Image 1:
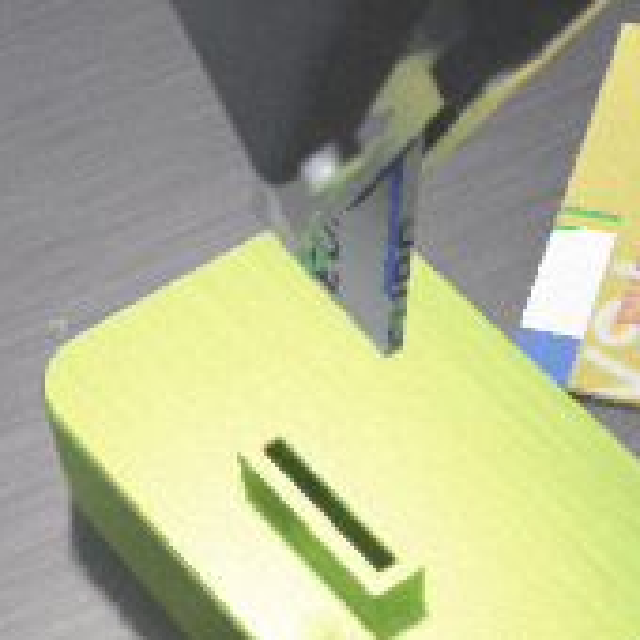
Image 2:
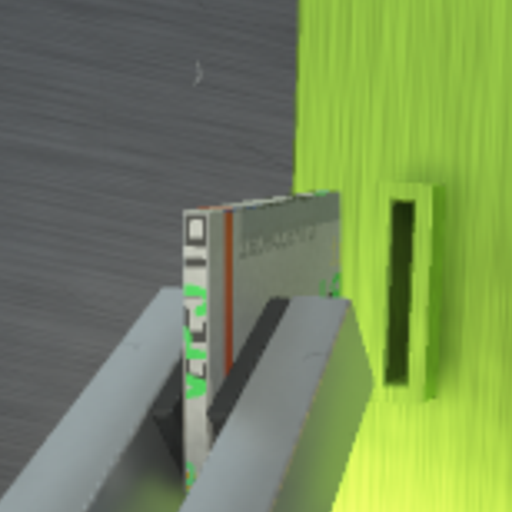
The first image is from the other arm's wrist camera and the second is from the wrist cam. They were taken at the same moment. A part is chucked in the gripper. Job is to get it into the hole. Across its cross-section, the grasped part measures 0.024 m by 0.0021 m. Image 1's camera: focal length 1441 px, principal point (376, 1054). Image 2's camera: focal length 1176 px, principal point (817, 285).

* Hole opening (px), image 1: (328, 503)
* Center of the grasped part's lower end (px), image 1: (325, 282)
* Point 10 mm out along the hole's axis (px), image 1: (324, 441)
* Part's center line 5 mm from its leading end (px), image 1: (327, 241)
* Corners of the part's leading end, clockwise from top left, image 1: (252, 215), (267, 207), (402, 351), (386, 360)
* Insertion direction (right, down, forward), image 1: [0.02, 0.37, 0.93]
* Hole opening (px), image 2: (398, 293)
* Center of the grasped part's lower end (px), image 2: (330, 299)
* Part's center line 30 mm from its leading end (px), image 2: (206, 351)
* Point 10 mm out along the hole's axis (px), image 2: (371, 298)
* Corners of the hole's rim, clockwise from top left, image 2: (392, 201), (412, 202), (405, 384), (384, 383)
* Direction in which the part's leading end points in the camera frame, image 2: [-0.06, -0.14, 0.99]
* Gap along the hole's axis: 29.4 mm
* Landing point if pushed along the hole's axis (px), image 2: (418, 284)
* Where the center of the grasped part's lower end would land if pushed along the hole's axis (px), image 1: (338, 486)

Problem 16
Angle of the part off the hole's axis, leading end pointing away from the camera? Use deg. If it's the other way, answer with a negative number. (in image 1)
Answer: 2

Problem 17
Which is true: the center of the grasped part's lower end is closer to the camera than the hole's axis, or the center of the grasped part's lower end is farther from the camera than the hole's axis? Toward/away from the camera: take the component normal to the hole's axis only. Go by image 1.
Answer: Farther

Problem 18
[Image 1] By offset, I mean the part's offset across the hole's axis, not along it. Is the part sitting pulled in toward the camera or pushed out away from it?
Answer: Pushed out away from the camera, 2.6 mm.

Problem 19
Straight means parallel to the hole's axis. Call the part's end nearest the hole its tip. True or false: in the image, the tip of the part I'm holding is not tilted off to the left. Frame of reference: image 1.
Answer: False

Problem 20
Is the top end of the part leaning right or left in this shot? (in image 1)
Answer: Right.

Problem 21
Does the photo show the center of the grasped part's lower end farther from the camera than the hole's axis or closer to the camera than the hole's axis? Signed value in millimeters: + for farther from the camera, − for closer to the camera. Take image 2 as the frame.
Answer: -2.8

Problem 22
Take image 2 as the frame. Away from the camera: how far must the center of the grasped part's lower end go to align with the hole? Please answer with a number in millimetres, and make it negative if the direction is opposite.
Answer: 2.8
